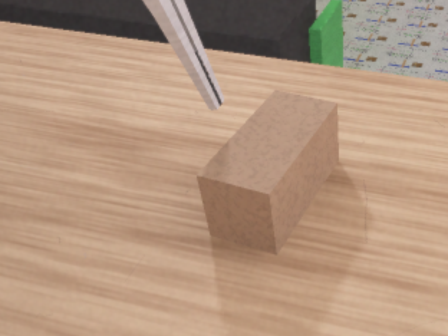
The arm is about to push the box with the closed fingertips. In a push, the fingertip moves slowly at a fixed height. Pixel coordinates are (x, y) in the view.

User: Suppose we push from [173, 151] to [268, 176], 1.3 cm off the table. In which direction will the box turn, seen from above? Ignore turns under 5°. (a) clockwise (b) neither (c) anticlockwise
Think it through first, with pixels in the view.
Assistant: In the view, it goes mostly right.
The center of mass is at [276, 166]. Projected to the push's height, it's at [277, 178].
The push's line passes through the center of mass.
Pushing right, through the center of mass, slides it with almost no turn.
Answer: b
